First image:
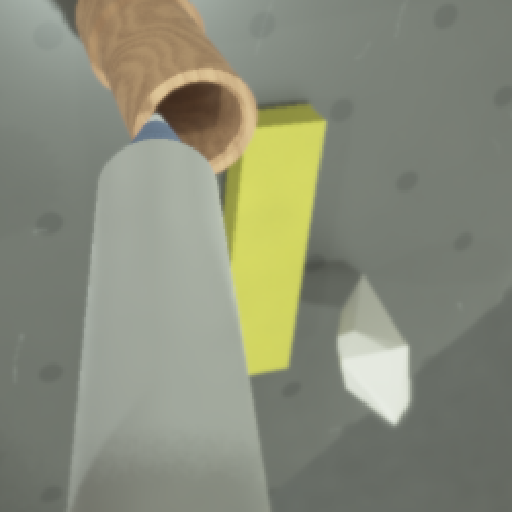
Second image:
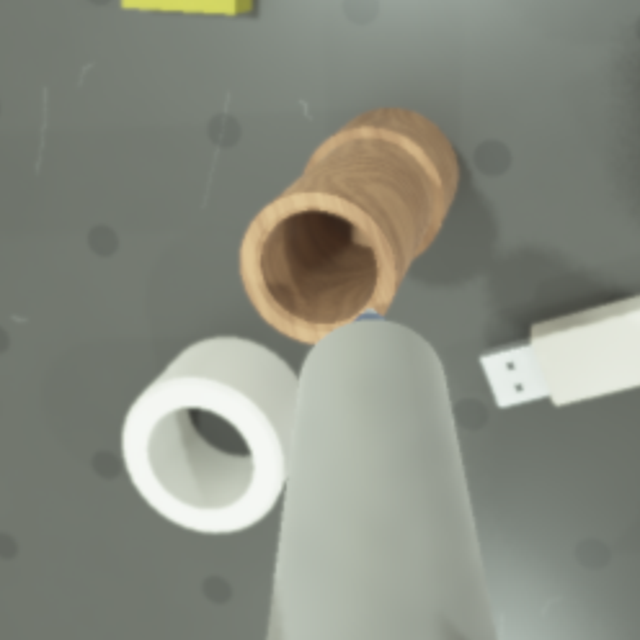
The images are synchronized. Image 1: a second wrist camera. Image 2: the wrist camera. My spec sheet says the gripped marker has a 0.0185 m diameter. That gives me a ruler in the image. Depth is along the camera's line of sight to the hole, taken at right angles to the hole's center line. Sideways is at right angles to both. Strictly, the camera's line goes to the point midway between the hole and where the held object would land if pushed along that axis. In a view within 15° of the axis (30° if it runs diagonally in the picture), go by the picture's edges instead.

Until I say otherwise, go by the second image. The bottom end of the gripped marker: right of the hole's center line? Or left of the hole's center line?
right
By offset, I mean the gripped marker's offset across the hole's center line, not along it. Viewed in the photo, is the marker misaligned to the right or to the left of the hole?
Right
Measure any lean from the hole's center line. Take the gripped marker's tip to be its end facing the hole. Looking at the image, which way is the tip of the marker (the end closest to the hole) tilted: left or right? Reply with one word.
left
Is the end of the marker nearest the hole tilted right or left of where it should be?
left
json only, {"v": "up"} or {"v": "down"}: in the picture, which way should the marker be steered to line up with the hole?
{"v": "up"}
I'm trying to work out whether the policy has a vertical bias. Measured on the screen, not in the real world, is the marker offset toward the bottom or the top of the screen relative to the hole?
Bottom
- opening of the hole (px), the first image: (196, 126)
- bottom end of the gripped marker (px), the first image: (155, 117)
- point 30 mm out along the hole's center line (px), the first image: (254, 223)
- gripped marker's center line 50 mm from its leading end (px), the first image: (162, 329)
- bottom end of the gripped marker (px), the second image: (369, 314)
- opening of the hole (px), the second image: (316, 269)
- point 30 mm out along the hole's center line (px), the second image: (249, 356)
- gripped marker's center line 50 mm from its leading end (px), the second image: (377, 531)
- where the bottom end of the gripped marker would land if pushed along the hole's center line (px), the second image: (374, 305)
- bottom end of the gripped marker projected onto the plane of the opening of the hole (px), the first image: (151, 109)
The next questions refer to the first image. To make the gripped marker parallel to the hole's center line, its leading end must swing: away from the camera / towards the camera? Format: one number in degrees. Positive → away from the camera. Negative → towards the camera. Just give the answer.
-6
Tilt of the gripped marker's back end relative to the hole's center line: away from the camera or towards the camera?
towards
